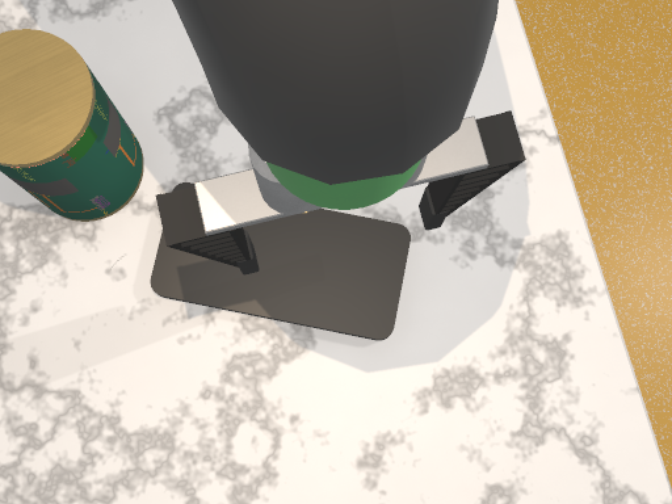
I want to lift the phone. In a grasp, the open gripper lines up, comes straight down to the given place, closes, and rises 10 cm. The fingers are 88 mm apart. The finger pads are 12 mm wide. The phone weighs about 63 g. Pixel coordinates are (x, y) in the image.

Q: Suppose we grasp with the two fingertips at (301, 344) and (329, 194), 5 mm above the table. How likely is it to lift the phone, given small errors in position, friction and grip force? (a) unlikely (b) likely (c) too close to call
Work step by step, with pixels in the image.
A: Way in: clear.
The fingers overlap it by 3 mm from their tips.
Width at the pads: 66 mm
Once gripped, the pads press on it head-on.
Weight: about 63 g
Center of mass: (281, 260), 20 mm horizontally from the middle of where it's gripped
The pads can hold that.
Answer: b
